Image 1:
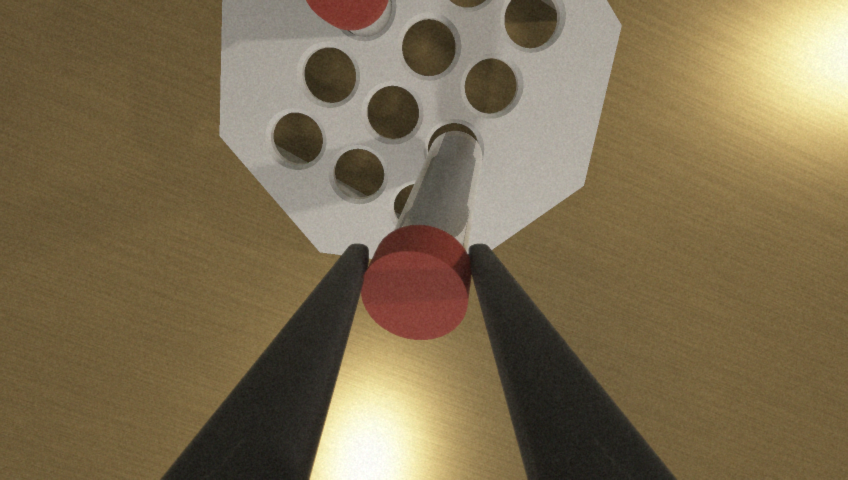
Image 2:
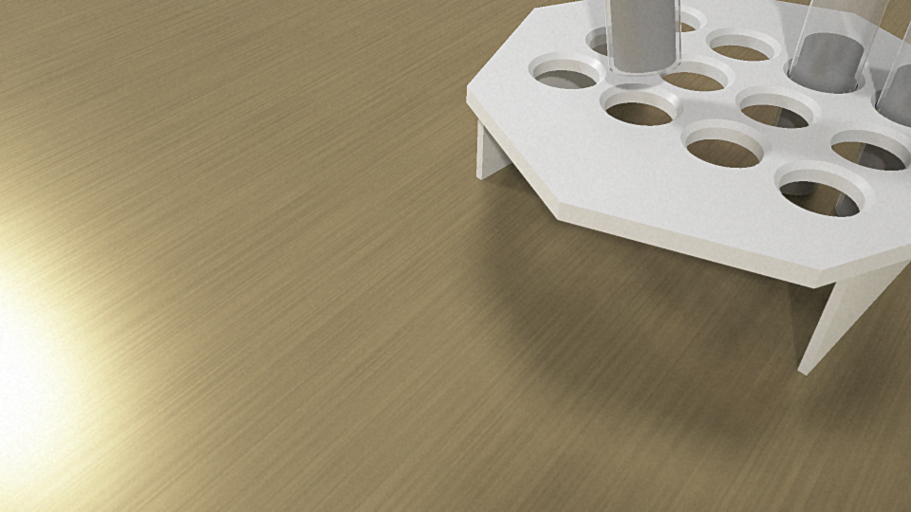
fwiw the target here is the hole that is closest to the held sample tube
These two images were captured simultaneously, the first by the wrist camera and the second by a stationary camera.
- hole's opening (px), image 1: x=453, y=149
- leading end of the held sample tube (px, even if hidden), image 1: x=455, y=156
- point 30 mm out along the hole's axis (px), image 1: x=458, y=159
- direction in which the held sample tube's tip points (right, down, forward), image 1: [0.17, -0.48, 0.86]
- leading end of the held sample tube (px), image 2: x=644, y=67
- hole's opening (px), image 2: x=641, y=103
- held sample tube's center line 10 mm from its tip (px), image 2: x=643, y=36
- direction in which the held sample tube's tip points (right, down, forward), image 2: [0.15, 0.87, 0.46]
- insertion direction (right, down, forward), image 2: [-0.01, 0.76, 0.65]
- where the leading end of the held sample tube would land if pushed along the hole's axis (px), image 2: x=638, y=103
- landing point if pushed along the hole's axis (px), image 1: x=453, y=152
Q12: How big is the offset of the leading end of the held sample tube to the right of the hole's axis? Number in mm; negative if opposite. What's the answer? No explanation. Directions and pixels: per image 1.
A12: -0.1
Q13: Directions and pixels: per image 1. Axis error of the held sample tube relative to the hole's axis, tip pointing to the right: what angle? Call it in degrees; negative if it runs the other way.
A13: 10
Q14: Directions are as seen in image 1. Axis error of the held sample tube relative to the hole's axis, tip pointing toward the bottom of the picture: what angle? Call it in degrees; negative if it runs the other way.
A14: -12
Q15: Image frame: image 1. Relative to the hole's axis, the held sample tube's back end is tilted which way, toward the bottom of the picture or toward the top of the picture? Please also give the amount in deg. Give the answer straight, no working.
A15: 12° down
